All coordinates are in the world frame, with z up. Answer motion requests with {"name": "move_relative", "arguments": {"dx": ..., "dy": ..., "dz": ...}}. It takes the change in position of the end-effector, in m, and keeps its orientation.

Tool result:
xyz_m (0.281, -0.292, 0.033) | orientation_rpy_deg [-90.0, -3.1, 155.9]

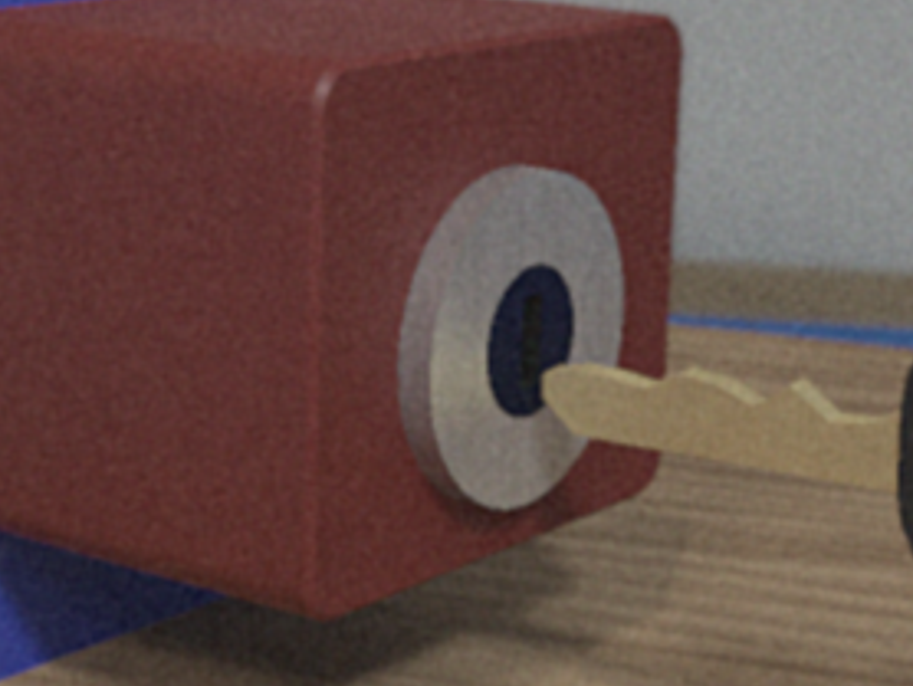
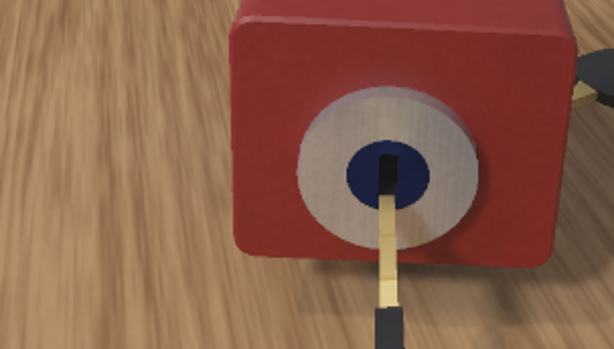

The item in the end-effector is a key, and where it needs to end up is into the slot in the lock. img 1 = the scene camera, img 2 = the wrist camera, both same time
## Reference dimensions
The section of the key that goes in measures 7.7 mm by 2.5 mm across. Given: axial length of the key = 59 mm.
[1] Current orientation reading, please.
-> [-90.0, -3.1, 155.9]
